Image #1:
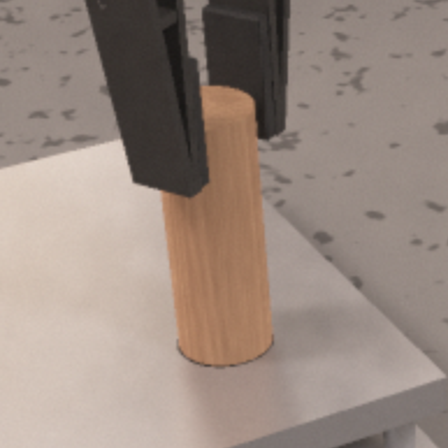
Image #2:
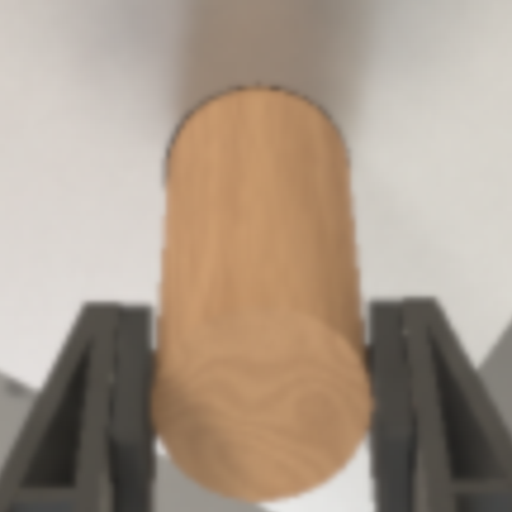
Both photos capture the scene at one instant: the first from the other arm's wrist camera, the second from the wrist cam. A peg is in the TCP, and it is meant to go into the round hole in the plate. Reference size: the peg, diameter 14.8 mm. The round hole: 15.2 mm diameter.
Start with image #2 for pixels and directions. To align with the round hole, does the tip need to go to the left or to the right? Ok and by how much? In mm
Left, 0.1 mm
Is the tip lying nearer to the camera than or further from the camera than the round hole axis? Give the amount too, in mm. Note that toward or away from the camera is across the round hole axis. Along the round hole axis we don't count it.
0.0 mm
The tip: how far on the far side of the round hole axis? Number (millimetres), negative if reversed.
0.0
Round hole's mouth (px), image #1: [225, 340]
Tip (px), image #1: [226, 339]
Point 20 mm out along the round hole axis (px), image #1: [214, 228]
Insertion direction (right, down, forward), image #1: [0.03, 0.80, 0.59]
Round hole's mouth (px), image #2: [257, 174]
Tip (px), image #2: [258, 175]
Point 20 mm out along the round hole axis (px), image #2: [259, 280]
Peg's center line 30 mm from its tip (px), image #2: [260, 342]
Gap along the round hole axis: 0.2 mm
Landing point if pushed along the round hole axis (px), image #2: [258, 174]
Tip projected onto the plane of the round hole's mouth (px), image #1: [226, 340]
